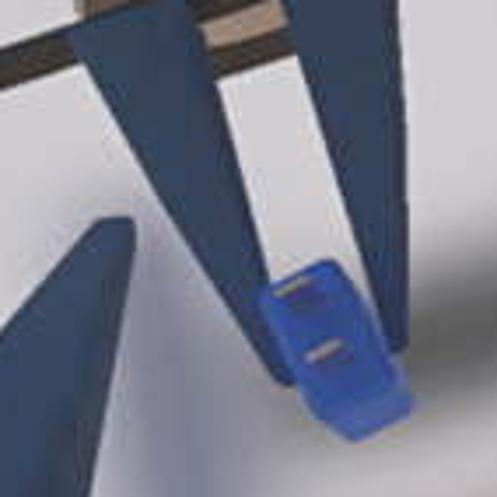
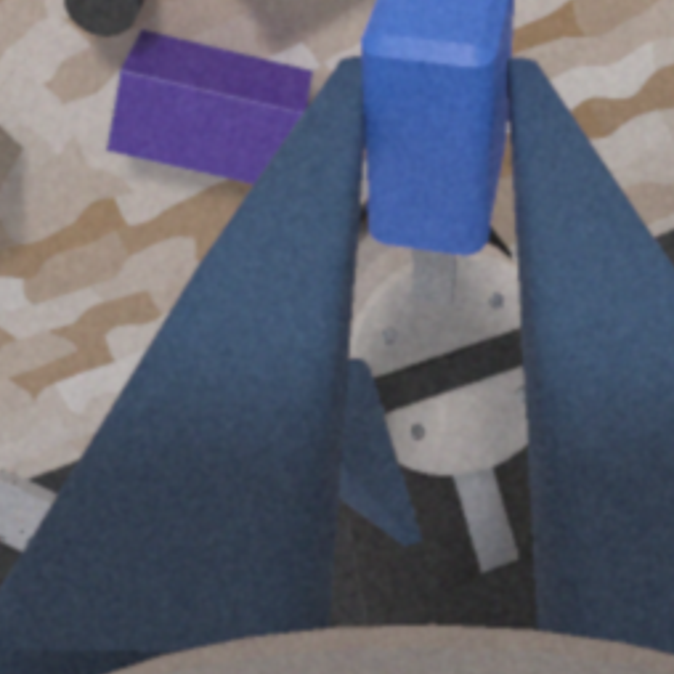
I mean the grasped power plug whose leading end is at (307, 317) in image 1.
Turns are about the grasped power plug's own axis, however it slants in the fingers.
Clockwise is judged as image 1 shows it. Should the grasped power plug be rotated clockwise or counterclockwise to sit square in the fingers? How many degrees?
clockwise, 10 degrees

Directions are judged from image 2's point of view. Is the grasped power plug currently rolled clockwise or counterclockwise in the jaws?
clockwise

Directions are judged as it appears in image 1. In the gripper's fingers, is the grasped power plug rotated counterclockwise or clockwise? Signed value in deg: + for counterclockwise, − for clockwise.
10
